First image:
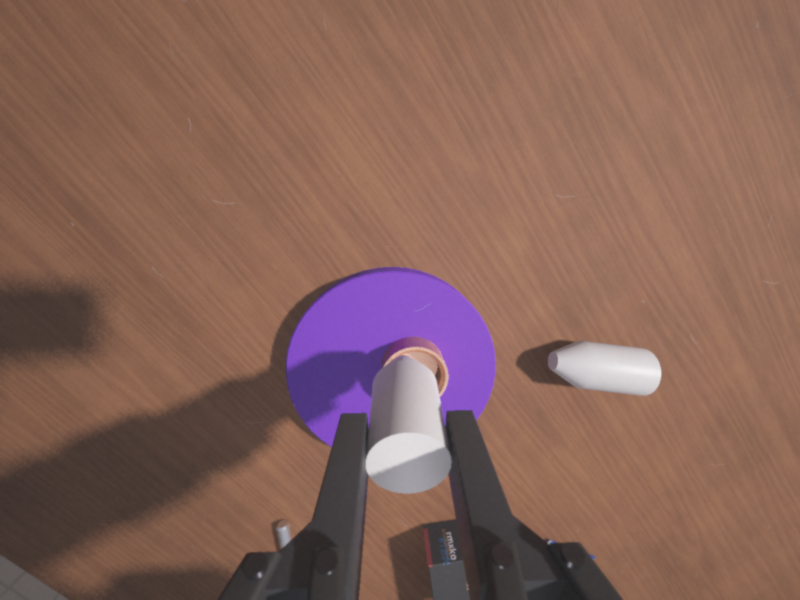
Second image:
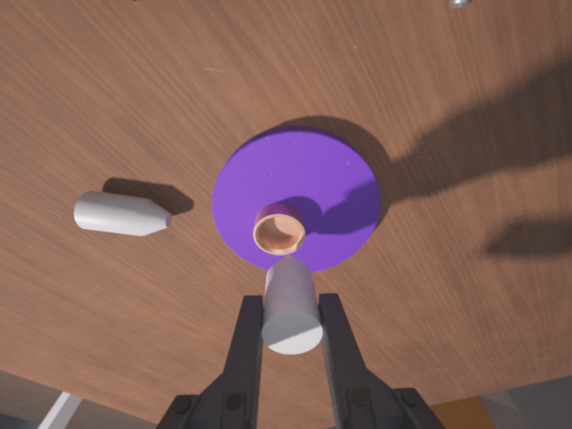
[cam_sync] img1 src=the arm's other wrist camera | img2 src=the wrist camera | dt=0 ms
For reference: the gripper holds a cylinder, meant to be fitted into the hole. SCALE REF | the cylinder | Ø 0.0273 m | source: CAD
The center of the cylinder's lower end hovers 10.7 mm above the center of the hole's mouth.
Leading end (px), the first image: (403, 364)
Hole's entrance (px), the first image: (414, 378)
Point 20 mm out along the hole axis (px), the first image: (419, 400)
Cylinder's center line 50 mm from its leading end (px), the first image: (408, 453)
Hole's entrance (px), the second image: (279, 235)
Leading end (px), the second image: (288, 262)
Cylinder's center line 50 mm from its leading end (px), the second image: (291, 325)
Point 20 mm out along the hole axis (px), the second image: (277, 257)
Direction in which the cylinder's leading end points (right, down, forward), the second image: [-0.02, -0.41, 0.91]
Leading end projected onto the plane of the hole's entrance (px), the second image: (288, 250)
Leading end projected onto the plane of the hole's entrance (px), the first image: (402, 354)
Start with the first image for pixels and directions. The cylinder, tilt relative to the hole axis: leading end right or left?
Right
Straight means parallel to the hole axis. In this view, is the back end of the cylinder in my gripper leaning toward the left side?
Yes
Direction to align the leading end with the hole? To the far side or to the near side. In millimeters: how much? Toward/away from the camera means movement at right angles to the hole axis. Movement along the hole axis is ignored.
Far side, 14.1 mm
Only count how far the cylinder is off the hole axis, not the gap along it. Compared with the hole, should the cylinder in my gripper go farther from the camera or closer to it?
It should go farther from the camera.
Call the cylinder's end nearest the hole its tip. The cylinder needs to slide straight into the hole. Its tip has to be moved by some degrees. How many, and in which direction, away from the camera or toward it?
9 degrees, away from the camera.
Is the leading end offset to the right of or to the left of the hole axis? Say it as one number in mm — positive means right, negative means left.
-4.3
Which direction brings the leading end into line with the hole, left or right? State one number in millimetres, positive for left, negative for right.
-4.3
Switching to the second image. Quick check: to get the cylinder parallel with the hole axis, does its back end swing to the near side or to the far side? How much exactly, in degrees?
Far side, 9°
